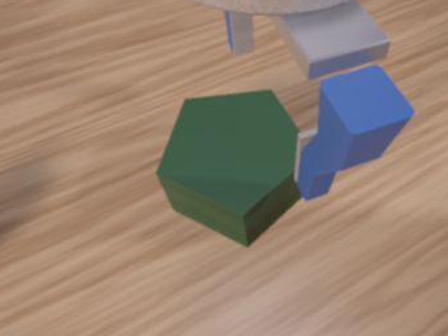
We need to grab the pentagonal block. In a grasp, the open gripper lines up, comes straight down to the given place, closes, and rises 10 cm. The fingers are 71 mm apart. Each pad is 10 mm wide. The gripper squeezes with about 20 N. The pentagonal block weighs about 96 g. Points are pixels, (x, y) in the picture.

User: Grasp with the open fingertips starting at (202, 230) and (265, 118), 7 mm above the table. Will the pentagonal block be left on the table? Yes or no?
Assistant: No
